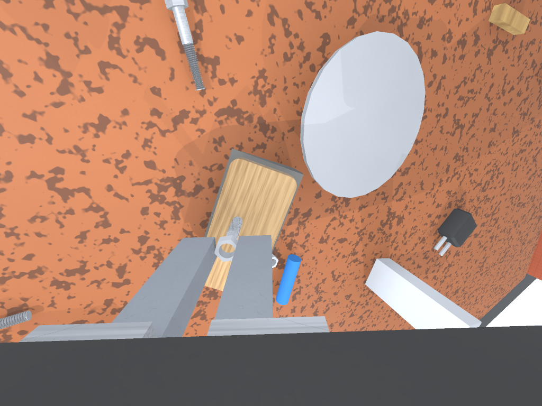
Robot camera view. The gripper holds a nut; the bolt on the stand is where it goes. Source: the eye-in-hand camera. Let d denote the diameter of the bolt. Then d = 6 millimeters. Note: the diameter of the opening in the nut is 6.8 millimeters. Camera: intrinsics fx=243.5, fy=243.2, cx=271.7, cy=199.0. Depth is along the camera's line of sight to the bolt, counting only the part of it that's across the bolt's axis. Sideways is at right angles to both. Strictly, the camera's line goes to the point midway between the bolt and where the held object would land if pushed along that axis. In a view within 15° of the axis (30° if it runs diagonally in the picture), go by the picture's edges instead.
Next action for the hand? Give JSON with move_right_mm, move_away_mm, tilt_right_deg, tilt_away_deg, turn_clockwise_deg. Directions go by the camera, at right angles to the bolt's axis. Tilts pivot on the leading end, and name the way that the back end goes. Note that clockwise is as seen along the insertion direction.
{"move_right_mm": -0.2, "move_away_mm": 0.1, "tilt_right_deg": 0, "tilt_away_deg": 0, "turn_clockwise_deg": 0}
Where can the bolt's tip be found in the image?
(231, 236)
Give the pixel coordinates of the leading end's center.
(228, 245)
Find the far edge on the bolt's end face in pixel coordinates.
(229, 241)
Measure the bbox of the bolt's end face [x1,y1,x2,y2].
[225, 230, 237, 241]
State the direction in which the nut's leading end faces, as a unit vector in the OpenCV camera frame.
[-0.01, -0.25, 0.97]
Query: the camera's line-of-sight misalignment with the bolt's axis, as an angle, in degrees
25°
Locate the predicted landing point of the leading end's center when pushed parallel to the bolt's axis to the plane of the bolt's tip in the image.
(232, 236)
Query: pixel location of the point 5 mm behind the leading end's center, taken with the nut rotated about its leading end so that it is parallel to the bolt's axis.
(226, 250)
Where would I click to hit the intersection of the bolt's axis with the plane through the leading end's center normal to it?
(228, 245)
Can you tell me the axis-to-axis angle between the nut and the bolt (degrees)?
0°
